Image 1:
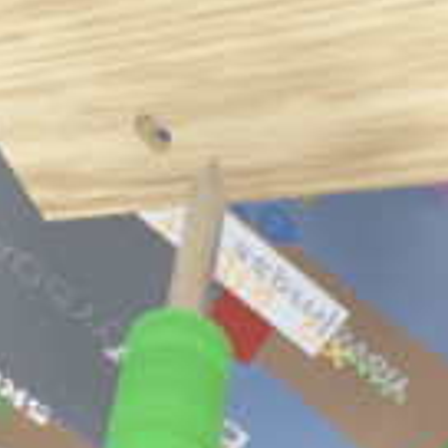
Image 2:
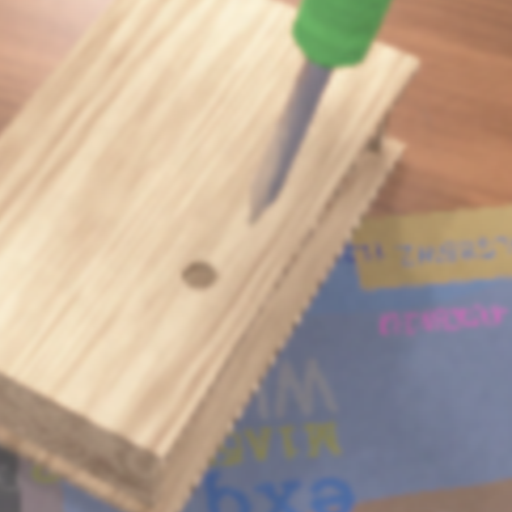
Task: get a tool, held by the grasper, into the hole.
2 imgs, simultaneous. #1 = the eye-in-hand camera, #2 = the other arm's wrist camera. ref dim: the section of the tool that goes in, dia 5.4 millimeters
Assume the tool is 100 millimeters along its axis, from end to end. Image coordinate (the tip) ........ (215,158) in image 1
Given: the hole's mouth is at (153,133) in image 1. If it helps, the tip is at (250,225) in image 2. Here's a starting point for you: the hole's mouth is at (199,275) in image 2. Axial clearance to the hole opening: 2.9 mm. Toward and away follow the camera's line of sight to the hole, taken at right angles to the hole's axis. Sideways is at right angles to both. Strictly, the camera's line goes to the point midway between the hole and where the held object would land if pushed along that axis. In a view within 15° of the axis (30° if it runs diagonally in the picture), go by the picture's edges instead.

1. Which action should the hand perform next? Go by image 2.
Swing the tool's rear end 17° left and 16° towards the camera, pivoting on its tip. Move the tool 8 mm left and 9 mm towards the camera. Then slide it straight in.
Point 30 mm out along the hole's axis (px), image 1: (40,255)
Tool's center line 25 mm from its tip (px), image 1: (194,273)
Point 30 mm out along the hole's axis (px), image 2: (200,169)
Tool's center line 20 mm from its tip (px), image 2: (288,136)
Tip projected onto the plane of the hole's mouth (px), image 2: (249,234)
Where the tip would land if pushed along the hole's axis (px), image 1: (224,146)

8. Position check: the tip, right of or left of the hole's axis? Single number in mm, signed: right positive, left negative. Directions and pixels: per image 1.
8

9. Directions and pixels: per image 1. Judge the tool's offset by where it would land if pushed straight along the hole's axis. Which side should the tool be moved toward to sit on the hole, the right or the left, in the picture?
left
